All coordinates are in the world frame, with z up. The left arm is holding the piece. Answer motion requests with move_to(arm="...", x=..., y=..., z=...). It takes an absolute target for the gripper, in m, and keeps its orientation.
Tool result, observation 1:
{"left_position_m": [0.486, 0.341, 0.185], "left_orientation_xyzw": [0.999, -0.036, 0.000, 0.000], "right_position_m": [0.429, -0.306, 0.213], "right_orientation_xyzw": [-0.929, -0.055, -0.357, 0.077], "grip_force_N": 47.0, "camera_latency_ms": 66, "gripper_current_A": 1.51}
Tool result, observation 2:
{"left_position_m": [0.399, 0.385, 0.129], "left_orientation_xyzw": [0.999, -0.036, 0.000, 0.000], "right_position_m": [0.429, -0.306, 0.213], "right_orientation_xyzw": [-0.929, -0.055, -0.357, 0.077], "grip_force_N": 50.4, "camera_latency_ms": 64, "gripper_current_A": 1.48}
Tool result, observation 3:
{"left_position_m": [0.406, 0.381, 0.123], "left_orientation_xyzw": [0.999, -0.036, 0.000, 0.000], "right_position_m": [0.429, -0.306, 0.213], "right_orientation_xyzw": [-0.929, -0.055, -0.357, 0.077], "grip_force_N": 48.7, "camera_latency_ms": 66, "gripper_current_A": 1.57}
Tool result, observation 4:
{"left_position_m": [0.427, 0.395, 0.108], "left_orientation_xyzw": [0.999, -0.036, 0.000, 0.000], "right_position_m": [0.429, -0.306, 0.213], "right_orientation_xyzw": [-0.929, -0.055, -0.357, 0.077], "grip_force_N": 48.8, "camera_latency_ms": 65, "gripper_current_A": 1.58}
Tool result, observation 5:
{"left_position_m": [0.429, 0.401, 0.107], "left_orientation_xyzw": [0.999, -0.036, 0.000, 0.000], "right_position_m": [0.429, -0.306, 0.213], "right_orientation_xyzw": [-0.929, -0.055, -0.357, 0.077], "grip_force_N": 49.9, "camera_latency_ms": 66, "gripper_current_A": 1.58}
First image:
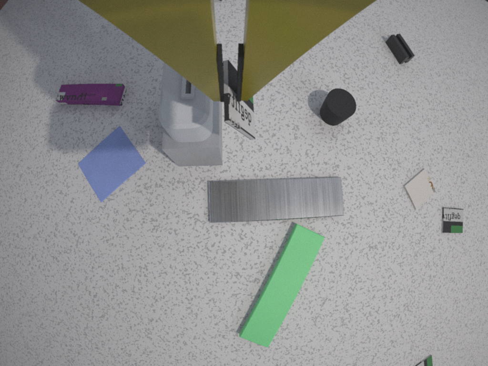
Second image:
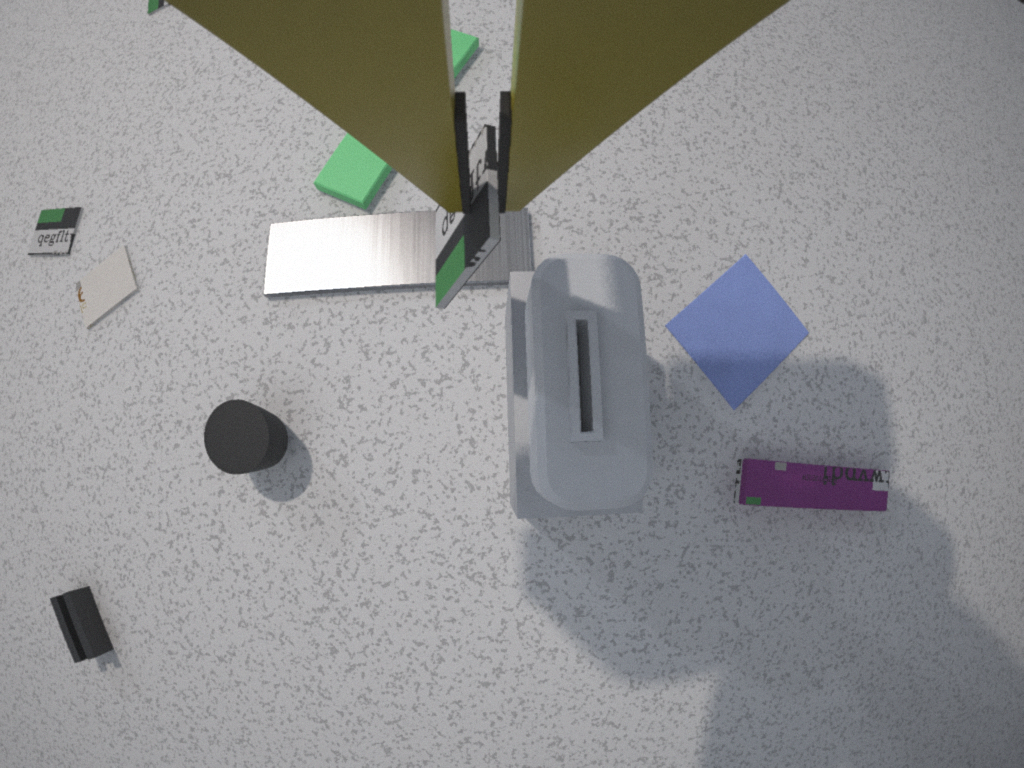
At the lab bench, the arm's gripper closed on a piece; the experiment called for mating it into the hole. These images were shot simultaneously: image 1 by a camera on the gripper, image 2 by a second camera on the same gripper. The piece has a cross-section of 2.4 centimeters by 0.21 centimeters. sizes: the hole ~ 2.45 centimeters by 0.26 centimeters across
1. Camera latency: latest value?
66 ms

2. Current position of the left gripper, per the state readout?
[0.429, 0.401, 0.107]
